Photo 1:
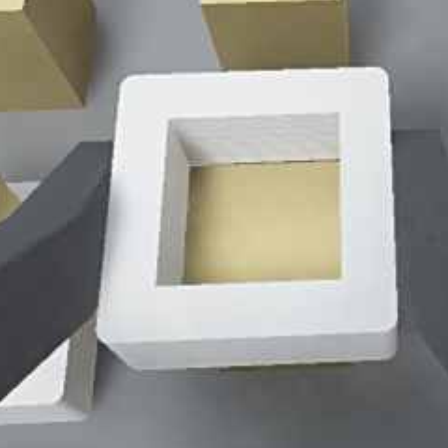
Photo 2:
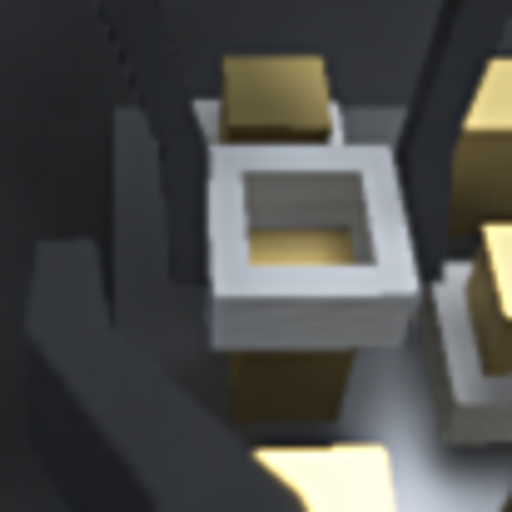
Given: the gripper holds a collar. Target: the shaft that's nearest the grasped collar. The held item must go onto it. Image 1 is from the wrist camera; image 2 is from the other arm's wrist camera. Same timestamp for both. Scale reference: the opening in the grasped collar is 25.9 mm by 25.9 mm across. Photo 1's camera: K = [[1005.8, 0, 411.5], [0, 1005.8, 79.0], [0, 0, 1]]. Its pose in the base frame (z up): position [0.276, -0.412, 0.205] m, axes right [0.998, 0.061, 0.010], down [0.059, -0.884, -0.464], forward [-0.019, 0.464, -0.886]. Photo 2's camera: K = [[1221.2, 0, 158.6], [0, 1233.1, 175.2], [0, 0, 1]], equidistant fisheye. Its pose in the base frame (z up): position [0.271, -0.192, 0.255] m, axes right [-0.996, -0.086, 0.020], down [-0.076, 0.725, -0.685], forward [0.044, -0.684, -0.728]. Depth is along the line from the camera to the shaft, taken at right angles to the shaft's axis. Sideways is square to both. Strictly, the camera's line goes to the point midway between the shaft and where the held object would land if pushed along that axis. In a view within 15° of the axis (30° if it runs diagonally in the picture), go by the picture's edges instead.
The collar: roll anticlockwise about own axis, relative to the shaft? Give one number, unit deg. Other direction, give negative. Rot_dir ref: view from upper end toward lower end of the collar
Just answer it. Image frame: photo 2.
0

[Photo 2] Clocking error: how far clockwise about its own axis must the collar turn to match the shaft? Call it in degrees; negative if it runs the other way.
0
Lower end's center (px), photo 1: (265, 235)
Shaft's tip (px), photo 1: (264, 236)
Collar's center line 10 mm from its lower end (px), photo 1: (258, 214)
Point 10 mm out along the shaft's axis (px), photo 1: (256, 215)
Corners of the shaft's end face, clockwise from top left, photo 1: (189, 166), (342, 160), (344, 311), (180, 318)
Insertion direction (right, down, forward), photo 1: [-0.01, 0.46, 0.89]
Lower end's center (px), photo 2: (298, 271)
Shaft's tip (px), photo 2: (299, 272)
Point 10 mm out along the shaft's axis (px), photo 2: (304, 242)
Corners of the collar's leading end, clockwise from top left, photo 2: (200, 201), (377, 200), (404, 347), (208, 350)
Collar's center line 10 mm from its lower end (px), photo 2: (303, 241)
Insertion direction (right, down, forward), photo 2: [-0.02, 0.68, 0.73]
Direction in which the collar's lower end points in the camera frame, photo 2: [-0.02, 0.69, 0.73]
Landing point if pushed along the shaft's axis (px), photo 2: (298, 272)
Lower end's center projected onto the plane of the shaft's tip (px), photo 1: (265, 236)
